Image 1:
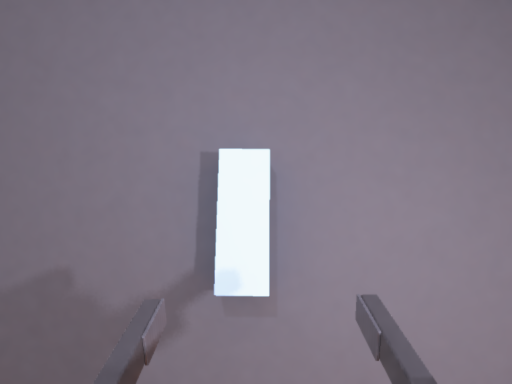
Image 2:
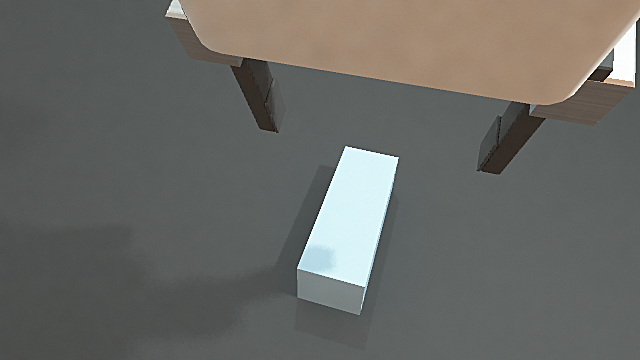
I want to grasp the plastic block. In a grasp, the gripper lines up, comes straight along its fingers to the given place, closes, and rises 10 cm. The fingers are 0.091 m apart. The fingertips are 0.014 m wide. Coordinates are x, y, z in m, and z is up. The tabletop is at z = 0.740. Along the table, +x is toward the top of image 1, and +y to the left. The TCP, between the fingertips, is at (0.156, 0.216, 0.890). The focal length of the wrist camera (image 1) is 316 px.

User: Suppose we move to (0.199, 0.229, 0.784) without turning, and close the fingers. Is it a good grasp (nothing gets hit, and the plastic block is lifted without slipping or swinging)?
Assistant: No.
